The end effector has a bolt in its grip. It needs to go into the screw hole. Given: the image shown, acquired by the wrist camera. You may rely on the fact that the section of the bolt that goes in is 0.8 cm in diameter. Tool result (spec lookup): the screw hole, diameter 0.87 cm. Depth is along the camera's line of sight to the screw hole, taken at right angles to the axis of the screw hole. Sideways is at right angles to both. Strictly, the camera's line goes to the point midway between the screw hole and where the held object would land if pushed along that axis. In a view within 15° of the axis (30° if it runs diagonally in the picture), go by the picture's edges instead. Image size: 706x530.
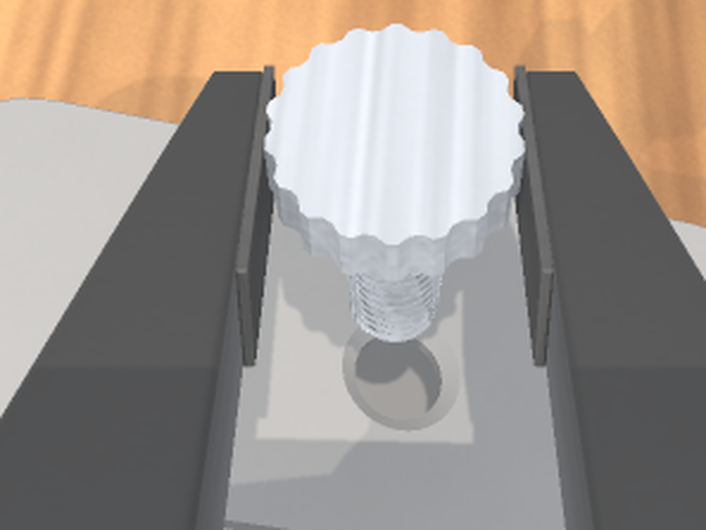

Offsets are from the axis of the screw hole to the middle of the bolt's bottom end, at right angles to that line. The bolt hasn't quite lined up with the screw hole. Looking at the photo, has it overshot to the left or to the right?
It has overshot to the left.
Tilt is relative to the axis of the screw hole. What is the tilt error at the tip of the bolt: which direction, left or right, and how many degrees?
Right, 13°
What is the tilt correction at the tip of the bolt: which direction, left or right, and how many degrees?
Left, 13°
